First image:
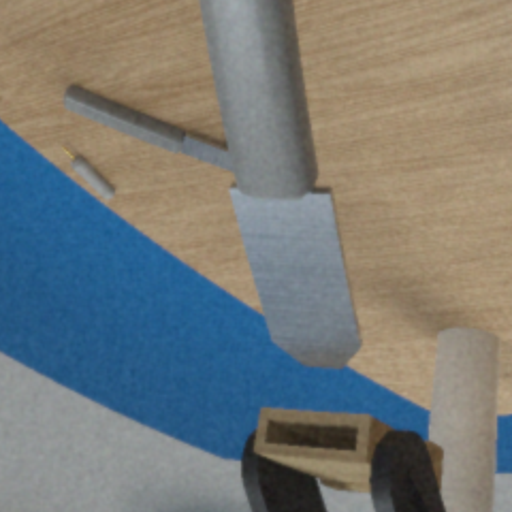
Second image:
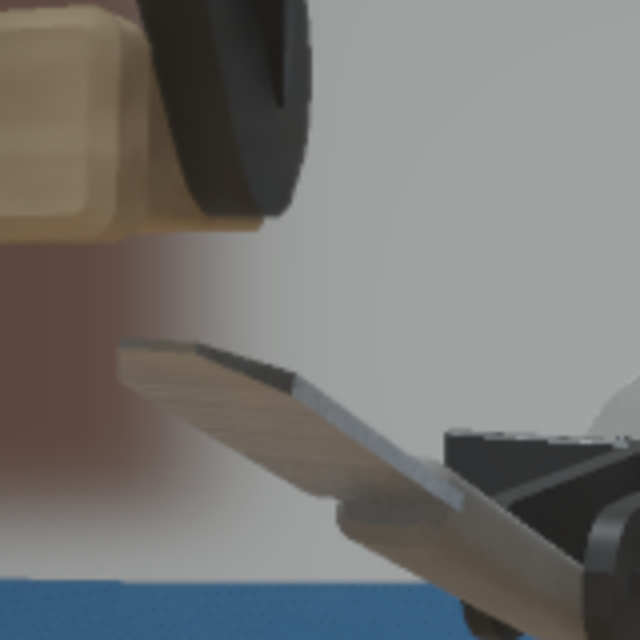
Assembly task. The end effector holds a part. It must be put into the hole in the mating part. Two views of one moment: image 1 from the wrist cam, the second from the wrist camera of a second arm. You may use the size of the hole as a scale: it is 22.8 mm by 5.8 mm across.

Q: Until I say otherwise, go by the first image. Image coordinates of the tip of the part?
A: x=323, y=365
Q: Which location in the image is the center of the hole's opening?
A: x=310, y=434
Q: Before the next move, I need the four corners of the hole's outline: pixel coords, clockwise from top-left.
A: x=268, y=418, x=358, y=425, x=355, y=450, x=264, y=442
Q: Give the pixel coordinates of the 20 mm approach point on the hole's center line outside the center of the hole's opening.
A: x=258, y=408
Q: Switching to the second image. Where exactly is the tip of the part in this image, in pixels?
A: x=157, y=345
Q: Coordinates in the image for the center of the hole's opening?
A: x=107, y=169
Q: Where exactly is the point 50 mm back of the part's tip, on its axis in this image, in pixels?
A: x=391, y=499
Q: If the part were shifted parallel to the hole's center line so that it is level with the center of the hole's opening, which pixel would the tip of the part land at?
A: x=142, y=347
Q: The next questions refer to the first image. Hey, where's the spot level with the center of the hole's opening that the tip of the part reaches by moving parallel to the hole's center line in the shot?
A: x=332, y=371
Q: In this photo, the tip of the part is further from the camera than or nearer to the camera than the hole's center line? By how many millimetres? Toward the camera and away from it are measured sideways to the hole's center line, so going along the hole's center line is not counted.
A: Further, 2.9 mm
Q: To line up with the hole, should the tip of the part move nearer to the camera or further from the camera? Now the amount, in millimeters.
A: Nearer, 2.9 mm
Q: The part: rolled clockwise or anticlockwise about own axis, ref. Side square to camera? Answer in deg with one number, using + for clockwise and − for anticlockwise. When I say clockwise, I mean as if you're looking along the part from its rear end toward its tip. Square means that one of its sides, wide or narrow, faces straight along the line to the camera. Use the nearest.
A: 23
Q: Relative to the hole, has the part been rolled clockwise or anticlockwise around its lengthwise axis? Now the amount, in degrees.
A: Anticlockwise, 6°
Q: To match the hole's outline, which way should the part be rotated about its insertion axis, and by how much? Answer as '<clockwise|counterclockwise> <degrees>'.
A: clockwise 6
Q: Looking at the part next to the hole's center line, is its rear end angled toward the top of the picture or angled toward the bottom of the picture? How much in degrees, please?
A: Up, 27°
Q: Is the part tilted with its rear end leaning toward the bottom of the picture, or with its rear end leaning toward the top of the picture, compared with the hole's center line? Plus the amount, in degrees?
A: Up, 27°
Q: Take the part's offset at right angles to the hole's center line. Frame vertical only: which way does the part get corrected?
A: Toward the bottom
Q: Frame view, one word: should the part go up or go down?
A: down
